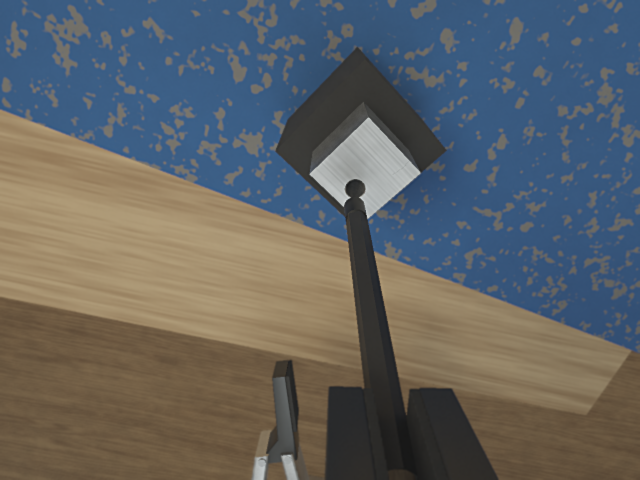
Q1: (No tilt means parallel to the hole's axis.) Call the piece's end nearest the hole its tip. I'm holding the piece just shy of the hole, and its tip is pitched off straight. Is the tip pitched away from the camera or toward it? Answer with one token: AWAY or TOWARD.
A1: TOWARD

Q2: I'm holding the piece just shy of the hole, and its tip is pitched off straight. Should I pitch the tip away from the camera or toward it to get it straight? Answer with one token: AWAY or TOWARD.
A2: AWAY

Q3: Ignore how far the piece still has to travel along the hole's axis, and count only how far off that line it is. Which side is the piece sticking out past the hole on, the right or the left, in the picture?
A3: left

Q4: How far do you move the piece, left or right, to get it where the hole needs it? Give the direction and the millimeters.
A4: 1.3 mm right
